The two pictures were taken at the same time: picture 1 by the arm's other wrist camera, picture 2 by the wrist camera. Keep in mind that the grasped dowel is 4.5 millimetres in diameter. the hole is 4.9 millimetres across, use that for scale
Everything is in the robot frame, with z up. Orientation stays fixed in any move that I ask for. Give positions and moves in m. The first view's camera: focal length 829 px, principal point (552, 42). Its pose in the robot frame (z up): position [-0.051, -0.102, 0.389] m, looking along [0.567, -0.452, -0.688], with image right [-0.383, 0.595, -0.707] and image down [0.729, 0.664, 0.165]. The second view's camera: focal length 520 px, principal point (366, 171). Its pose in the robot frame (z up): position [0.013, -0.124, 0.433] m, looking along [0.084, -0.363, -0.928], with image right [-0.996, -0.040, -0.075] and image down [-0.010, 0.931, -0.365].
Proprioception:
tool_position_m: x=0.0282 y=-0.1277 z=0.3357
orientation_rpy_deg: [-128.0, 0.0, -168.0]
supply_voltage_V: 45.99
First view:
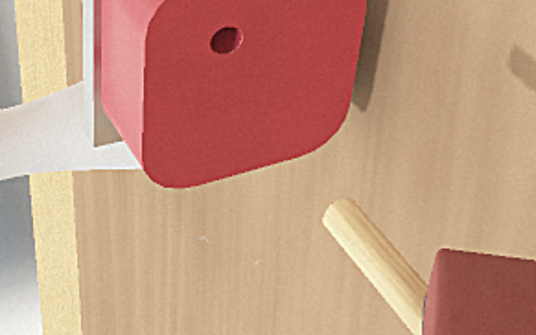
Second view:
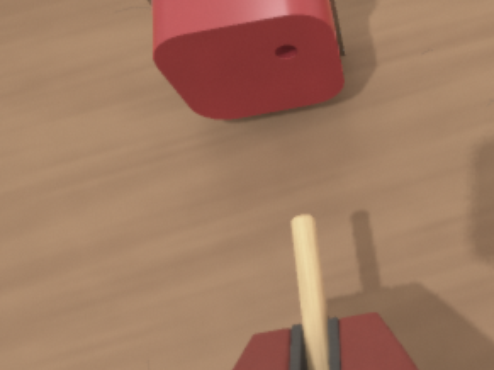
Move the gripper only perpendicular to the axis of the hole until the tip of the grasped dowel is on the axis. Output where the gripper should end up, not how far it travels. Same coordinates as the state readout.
x=0.0277 y=-0.1278 z=0.3316
